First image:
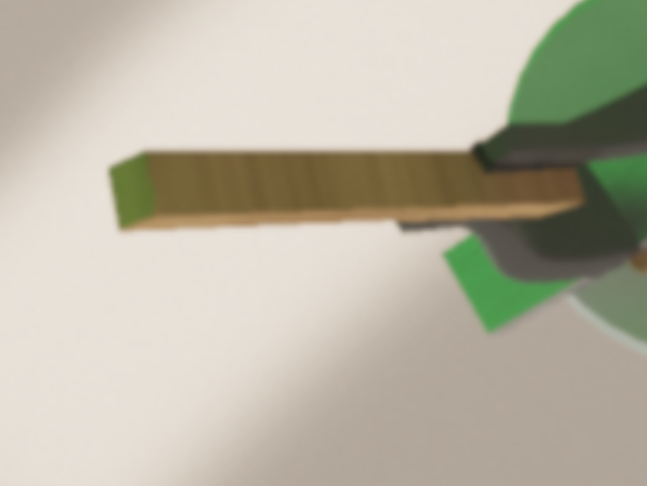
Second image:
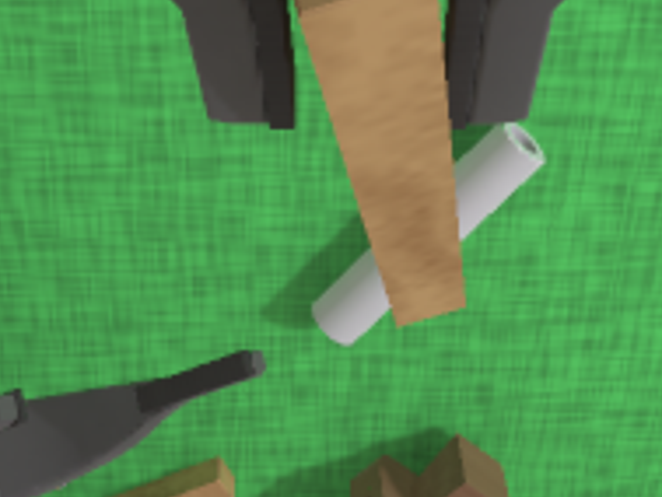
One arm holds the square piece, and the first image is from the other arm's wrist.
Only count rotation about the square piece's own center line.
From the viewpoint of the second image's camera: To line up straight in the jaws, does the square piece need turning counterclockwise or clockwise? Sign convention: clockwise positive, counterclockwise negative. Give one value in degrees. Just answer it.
16
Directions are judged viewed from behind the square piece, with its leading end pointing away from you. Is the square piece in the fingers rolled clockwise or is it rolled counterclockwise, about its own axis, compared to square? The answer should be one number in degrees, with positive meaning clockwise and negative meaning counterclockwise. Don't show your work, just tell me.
-16
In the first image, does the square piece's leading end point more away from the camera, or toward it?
Toward
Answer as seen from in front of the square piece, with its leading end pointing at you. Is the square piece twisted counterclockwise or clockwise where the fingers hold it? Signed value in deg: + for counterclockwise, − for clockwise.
-16
